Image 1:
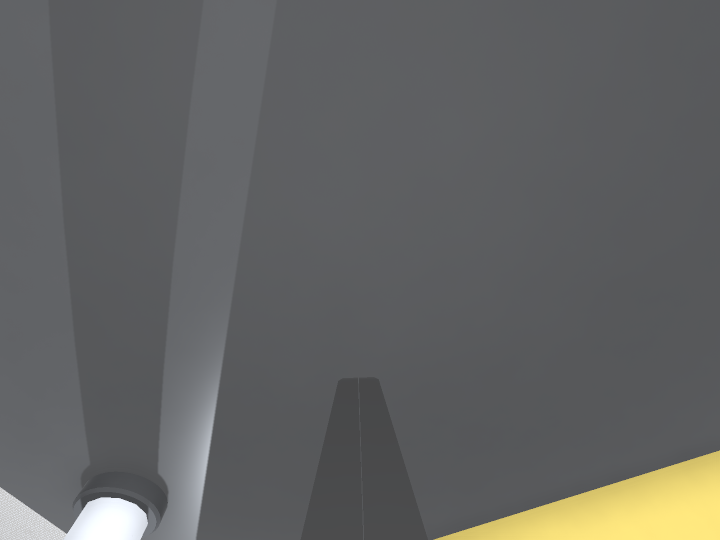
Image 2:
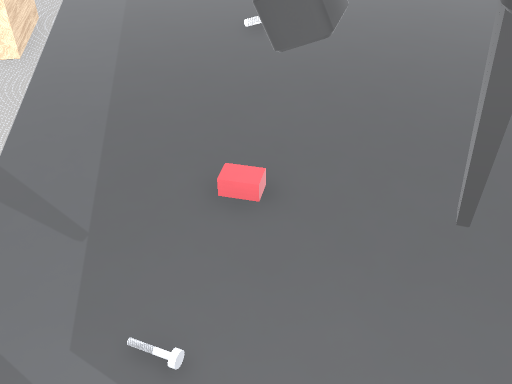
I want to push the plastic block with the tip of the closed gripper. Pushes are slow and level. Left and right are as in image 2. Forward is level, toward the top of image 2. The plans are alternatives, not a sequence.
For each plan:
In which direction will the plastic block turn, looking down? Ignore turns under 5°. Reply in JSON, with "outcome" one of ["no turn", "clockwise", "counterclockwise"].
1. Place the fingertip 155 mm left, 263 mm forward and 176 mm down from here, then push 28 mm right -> {"outcome": "no turn"}
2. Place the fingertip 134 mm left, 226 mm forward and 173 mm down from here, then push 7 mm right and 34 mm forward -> {"outcome": "clockwise"}
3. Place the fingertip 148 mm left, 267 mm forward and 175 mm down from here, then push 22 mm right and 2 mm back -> {"outcome": "no turn"}
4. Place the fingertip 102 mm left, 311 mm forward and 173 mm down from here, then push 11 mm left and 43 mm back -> {"outcome": "counterclockwise"}
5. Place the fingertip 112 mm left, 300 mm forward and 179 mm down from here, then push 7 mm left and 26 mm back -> {"outcome": "counterclockwise"}
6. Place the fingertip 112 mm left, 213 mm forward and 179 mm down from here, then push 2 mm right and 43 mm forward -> {"outcome": "no turn"}
